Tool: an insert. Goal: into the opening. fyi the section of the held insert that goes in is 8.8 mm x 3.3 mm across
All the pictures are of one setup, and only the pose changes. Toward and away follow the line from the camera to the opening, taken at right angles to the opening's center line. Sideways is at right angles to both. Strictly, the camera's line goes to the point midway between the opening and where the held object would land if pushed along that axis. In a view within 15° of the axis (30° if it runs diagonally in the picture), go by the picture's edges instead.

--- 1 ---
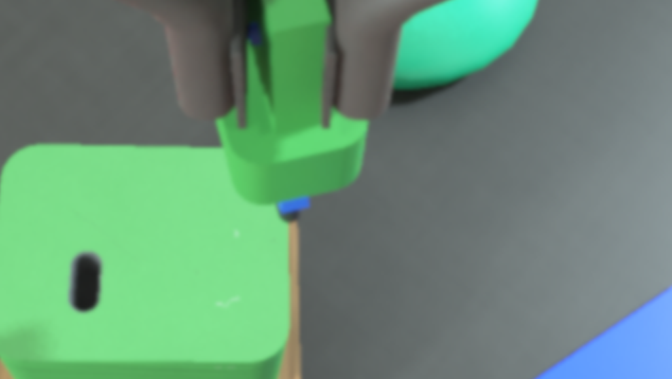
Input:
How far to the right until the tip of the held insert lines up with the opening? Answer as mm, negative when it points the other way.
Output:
-31

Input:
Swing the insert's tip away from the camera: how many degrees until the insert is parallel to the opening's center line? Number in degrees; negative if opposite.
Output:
-0.4

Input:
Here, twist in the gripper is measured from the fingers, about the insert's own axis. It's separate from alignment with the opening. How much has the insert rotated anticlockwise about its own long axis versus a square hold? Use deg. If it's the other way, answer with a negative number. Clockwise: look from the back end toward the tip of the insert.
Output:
14.1

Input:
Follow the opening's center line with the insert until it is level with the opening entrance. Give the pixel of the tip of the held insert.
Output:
(274, 260)

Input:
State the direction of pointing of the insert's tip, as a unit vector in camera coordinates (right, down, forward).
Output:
[0.00, 0.39, 0.92]

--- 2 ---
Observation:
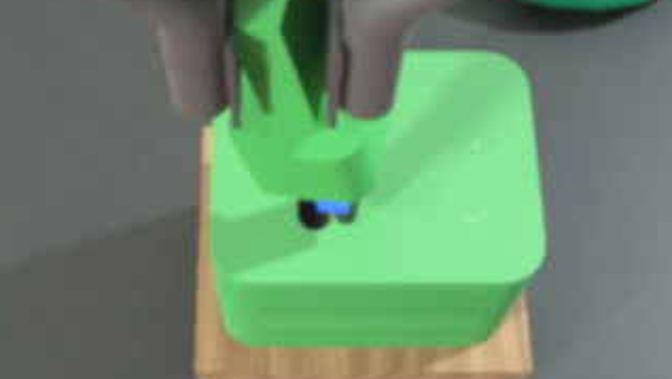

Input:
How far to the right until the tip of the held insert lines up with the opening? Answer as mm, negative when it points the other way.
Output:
-5

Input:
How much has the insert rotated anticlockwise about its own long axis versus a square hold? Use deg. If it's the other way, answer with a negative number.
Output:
-12.2

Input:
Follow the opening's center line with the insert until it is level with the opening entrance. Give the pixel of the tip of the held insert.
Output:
(348, 207)

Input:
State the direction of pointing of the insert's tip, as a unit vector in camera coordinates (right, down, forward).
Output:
[0.21, 0.40, 0.89]

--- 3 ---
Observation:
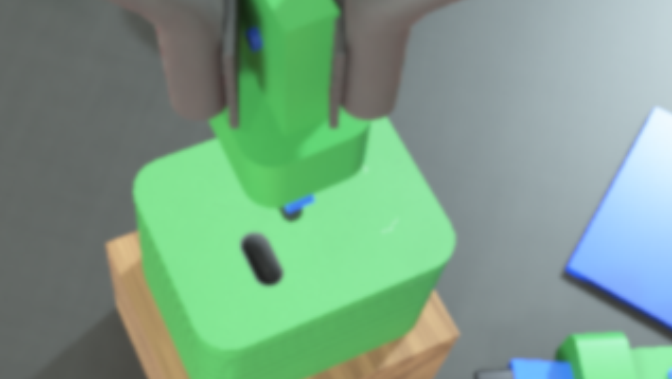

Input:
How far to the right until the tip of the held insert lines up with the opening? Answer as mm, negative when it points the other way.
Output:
-2

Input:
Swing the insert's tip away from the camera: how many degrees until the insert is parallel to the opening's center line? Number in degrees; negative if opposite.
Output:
-4.9

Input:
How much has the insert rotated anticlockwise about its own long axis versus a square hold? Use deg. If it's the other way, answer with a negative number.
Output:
24.9

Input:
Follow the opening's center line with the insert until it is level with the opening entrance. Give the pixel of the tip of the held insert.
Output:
(271, 277)

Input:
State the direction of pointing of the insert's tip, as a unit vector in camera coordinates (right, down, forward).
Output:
[0.00, 0.39, 0.92]

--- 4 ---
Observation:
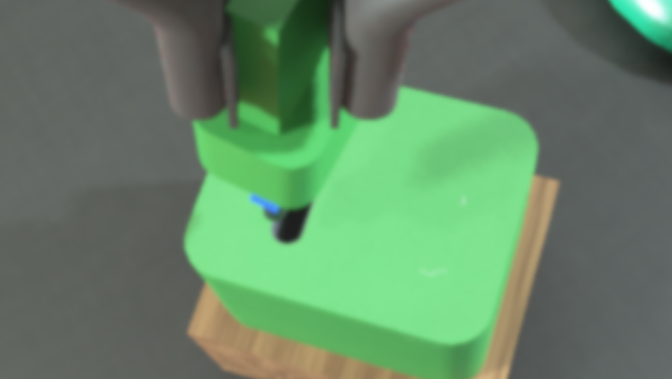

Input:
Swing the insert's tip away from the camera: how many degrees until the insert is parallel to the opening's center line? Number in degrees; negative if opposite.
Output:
0.1

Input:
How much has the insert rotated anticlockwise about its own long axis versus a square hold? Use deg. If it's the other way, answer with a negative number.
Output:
-27.5

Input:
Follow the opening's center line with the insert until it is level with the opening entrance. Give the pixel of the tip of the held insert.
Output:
(293, 222)

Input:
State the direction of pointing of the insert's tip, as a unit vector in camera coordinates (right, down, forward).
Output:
[0.00, 0.39, 0.92]

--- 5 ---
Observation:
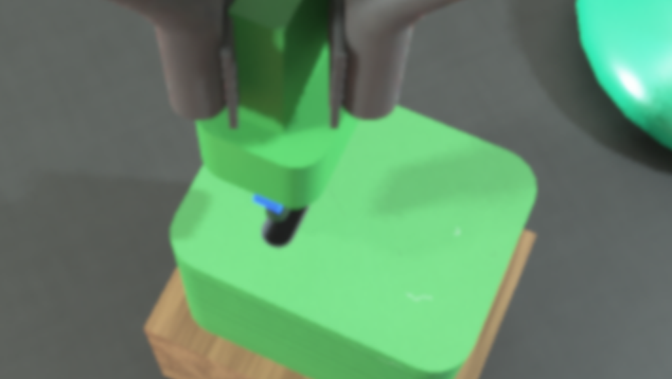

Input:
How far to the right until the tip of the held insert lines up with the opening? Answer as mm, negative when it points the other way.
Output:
0

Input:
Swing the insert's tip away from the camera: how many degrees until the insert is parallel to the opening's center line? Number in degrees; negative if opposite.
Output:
0.0

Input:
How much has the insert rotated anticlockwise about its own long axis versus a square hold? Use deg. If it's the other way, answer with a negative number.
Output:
-25.3

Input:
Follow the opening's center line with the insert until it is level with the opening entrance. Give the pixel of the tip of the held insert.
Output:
(284, 219)

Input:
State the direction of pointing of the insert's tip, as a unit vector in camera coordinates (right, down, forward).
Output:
[0.00, 0.39, 0.92]

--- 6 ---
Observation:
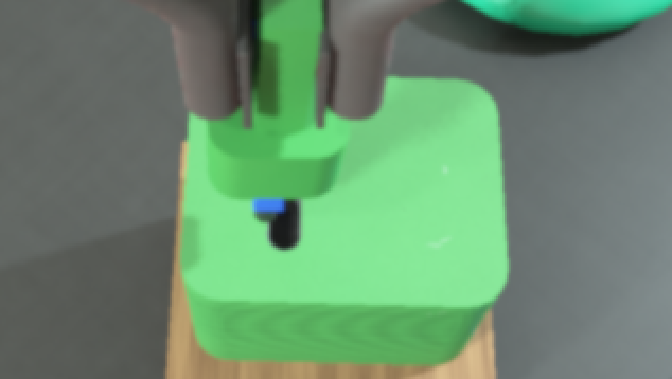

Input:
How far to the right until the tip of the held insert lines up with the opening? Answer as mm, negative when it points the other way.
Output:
3

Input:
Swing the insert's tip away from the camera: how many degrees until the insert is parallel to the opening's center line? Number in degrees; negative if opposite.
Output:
0.0

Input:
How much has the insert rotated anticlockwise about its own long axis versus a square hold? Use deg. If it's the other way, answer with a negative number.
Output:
2.6

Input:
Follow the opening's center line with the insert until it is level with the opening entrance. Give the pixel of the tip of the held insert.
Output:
(263, 215)

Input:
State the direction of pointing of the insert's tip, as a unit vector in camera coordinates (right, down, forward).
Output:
[-0.07, 0.39, 0.92]
